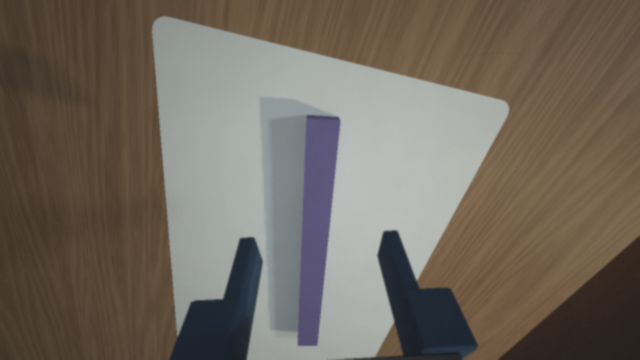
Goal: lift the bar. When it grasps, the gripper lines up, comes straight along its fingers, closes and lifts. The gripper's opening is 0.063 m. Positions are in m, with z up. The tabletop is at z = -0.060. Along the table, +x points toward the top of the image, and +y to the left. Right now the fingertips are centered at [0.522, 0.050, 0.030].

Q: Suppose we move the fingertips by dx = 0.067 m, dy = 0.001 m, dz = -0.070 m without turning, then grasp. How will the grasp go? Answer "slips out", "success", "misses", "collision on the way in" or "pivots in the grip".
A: misses

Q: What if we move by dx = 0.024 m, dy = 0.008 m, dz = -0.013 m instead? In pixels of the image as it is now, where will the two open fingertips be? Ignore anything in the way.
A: [244, 197] and [363, 192]

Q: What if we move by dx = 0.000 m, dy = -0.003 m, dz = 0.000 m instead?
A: [265, 249] and [384, 243]

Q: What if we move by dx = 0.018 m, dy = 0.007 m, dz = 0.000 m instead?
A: [241, 220] and [370, 214]

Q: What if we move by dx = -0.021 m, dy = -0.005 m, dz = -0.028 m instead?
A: [279, 243] and [372, 239]
